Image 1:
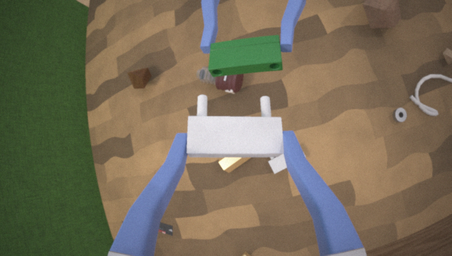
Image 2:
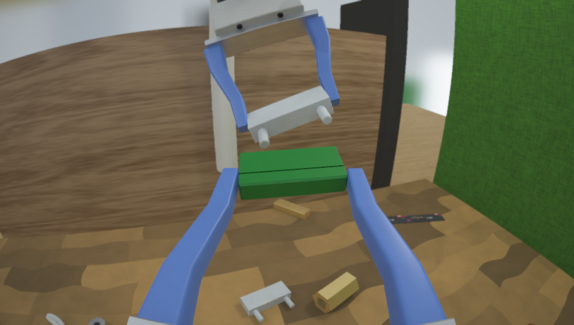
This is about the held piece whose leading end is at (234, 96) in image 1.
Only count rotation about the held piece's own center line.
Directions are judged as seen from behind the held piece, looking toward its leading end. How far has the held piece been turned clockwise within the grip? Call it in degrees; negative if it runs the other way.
6
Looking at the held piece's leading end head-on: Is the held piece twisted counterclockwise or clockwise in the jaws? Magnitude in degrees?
6° counterclockwise
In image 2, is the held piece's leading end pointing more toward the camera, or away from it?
toward
